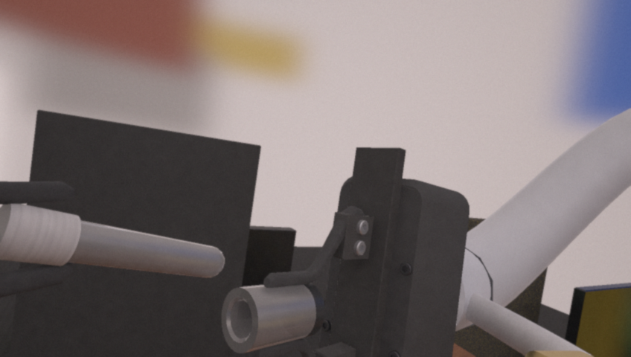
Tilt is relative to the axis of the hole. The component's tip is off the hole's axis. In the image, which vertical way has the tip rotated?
Down

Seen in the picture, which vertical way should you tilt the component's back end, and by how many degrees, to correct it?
Down, 7.5°

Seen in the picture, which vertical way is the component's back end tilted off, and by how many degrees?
Up, 7.5°

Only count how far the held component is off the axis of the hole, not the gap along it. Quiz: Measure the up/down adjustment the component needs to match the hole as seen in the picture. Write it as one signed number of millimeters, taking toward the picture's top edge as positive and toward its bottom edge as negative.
-16 mm

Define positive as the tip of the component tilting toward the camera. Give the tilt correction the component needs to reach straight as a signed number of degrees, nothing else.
8.2

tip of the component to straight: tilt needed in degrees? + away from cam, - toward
-8.2°
